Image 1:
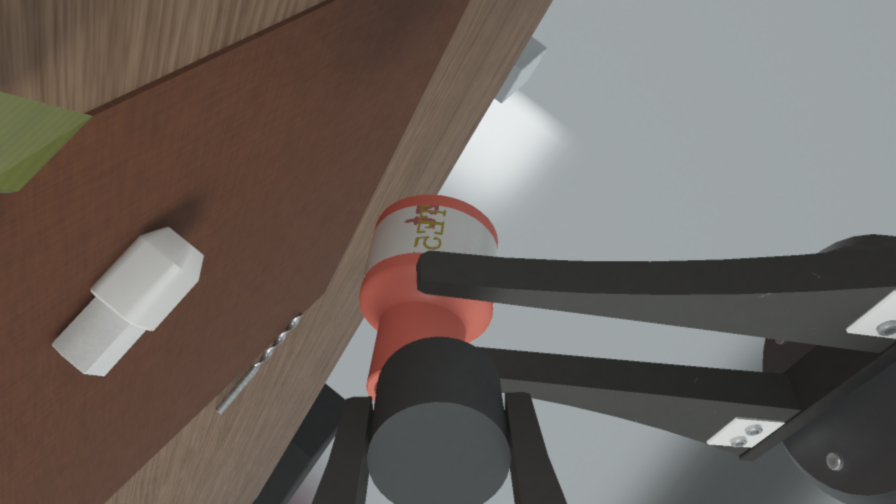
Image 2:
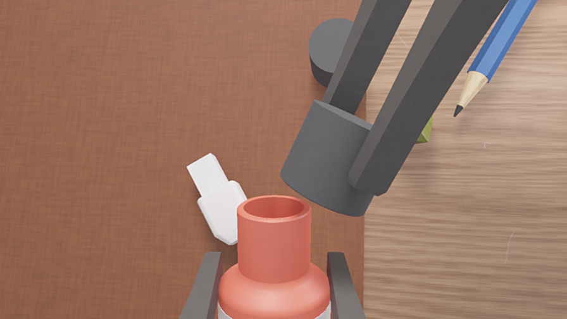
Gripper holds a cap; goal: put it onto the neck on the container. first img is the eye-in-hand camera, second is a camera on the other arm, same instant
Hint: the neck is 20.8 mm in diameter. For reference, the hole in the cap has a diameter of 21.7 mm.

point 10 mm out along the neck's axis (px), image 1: (405, 435)
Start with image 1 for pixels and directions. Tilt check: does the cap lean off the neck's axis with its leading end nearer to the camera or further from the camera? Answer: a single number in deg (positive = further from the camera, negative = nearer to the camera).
24
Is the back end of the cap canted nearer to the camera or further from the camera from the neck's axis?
nearer
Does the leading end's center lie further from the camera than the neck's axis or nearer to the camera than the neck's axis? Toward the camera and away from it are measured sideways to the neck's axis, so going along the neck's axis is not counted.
nearer
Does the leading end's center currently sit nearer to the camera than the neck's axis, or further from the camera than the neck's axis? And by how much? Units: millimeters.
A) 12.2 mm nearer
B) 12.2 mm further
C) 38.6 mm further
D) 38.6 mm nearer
A
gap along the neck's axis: 5.2 mm
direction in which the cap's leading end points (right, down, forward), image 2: [-0.41, 0.89, 0.22]
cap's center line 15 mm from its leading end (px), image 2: (346, 143)
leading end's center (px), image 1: (438, 389)
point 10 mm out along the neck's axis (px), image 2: (273, 172)
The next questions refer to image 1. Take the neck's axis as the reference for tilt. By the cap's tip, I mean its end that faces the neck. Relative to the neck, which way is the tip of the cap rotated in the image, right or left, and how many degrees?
Left, 4 degrees
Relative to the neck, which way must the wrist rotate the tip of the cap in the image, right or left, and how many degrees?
Right, 4 degrees
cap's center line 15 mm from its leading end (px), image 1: (439, 437)
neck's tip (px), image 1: (412, 394)
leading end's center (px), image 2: (321, 192)
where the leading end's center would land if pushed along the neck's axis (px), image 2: (321, 210)
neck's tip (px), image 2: (273, 206)
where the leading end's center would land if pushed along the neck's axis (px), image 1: (441, 367)
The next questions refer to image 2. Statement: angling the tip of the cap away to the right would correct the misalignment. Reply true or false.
true
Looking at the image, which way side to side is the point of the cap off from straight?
Left
